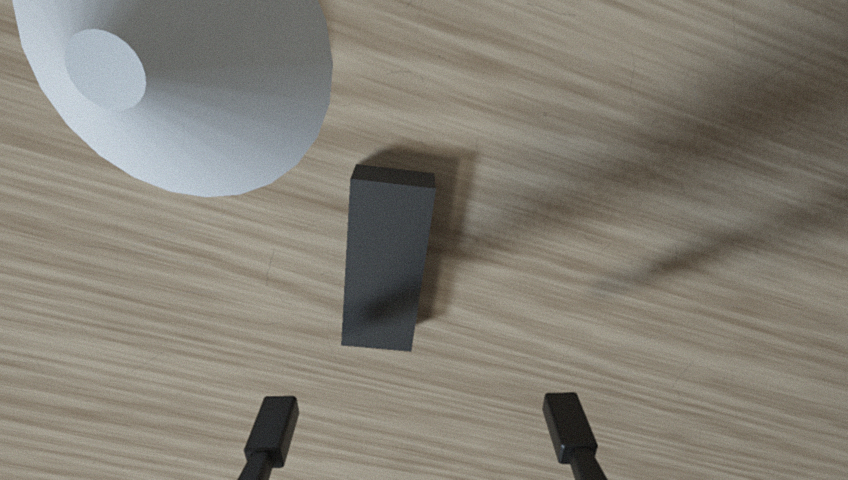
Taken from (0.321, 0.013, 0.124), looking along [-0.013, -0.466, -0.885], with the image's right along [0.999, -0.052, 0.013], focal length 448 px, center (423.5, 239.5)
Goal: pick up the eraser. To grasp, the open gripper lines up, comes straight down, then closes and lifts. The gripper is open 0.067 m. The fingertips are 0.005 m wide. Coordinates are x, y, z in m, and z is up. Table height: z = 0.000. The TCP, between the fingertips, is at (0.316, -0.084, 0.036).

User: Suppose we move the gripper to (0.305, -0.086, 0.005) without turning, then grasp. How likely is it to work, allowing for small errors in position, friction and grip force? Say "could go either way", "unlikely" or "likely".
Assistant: could go either way

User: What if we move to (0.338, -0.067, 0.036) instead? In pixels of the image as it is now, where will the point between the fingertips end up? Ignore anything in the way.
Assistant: (503, 350)

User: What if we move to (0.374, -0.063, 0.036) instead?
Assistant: (647, 333)

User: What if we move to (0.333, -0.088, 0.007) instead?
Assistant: (469, 338)

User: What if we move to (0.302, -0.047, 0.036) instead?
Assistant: (354, 294)

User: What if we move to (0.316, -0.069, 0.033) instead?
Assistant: (417, 353)

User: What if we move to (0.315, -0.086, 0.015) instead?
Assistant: (418, 353)

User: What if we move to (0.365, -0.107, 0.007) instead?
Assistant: (561, 377)
